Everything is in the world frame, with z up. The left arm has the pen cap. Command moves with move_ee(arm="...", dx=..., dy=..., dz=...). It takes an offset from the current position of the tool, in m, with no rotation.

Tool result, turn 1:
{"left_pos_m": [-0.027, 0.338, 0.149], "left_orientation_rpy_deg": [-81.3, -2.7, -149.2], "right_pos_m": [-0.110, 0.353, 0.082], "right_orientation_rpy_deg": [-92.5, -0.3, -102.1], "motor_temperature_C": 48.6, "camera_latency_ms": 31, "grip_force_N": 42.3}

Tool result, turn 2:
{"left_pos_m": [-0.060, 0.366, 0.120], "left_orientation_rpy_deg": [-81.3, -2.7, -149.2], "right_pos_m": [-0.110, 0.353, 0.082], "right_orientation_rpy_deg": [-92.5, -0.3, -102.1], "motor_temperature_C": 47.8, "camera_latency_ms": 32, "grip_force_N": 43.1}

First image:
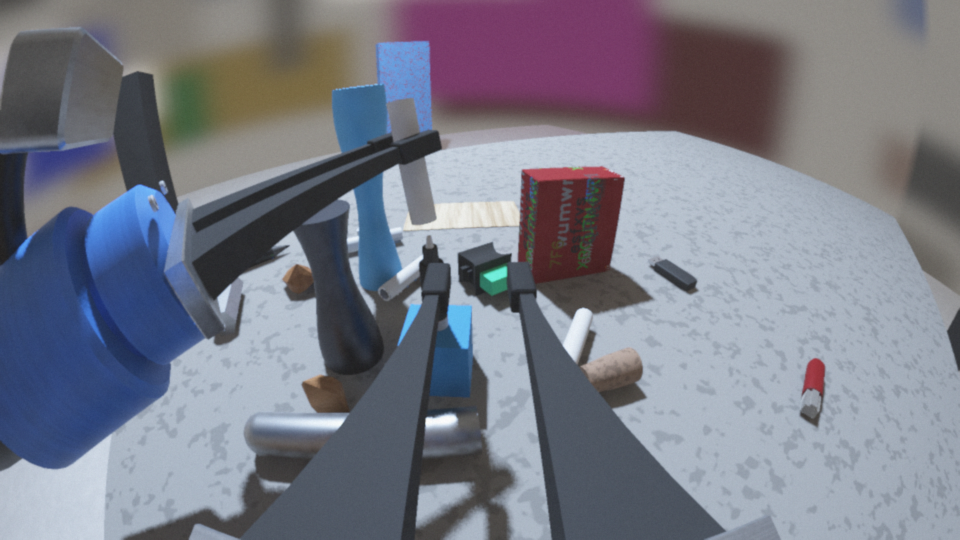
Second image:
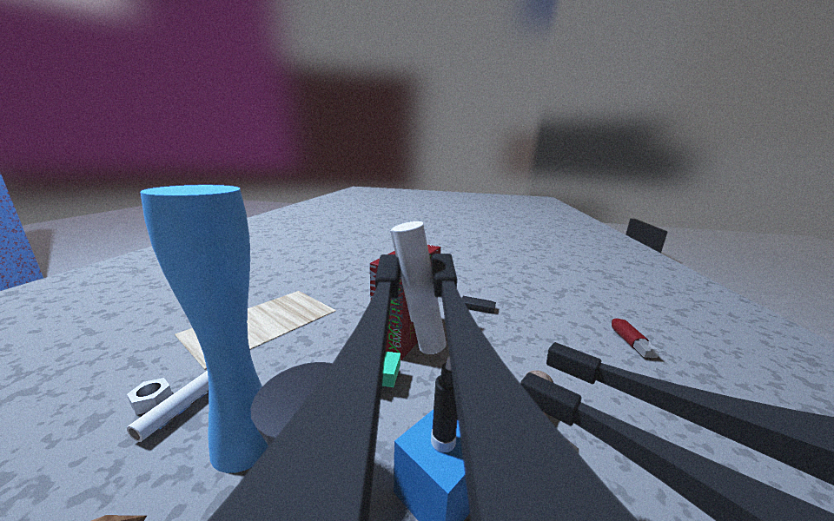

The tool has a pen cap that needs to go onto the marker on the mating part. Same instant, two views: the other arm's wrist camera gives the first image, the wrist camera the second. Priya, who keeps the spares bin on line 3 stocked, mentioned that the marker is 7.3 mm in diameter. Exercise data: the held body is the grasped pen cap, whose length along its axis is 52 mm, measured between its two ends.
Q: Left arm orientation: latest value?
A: [-81.3, -2.7, -149.2]
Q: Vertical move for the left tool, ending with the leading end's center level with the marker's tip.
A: move_ee(arm="left", dx=0.000, dy=0.000, dz=-0.003)
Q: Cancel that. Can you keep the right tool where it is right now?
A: move_ee(arm="right", dx=0.000, dy=0.000, dz=0.000)
